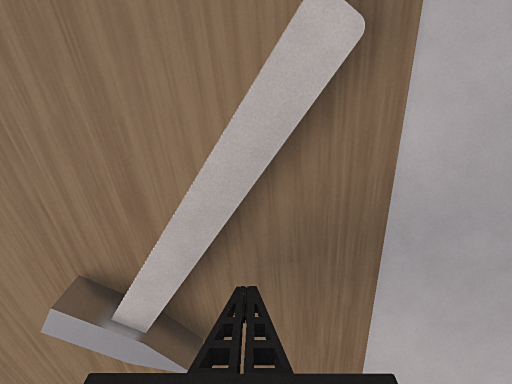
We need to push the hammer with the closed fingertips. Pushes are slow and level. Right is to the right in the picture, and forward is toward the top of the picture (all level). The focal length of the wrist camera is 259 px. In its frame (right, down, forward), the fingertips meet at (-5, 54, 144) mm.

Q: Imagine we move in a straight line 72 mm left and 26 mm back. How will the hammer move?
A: It slides, and turns counterclockwise by about 20° (seen from above).

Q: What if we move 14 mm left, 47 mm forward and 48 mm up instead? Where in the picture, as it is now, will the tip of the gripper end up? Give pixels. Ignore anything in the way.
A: (191, 301)

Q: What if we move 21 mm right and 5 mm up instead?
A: (284, 297)

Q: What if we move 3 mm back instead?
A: (246, 293)

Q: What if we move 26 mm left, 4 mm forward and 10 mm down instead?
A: (202, 270)
